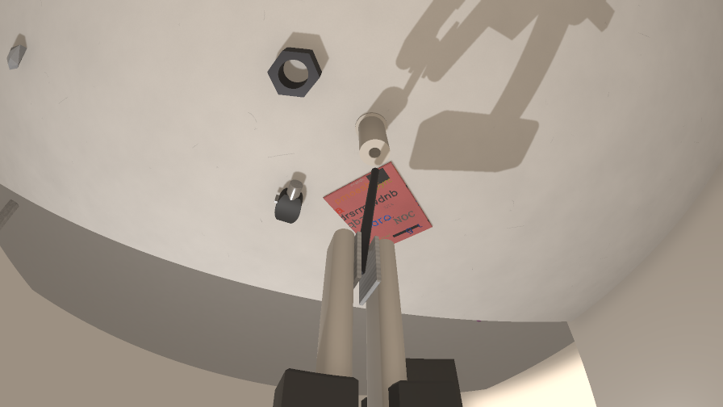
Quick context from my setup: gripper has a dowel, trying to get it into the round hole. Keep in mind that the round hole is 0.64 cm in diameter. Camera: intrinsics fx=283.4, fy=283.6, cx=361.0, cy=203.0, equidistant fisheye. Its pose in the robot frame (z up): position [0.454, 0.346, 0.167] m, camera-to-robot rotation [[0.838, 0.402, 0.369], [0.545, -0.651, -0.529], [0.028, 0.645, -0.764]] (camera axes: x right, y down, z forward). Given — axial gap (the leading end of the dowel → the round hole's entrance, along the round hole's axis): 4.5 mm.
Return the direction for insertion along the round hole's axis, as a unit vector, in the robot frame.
[0.00, 0.00, -1.00]
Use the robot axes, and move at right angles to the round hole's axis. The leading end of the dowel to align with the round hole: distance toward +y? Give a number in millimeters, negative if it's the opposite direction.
6.9
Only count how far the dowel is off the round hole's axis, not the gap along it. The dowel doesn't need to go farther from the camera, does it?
No, it doesn't.
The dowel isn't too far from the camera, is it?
Yes, it is.
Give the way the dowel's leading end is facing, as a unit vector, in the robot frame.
[0.13, 0.09, -0.99]
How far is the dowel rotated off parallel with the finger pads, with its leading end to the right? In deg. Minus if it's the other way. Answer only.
6.8
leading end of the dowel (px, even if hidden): [375, 170]
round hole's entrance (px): [374, 153]
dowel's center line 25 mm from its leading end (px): [370, 199]
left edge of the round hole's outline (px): [369, 153]
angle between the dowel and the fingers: 7.4 deg
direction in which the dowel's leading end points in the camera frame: [0.13, -0.64, 0.75]
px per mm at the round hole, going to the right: 1.8
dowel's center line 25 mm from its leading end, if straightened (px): [379, 199]
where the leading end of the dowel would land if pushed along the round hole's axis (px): [375, 166]
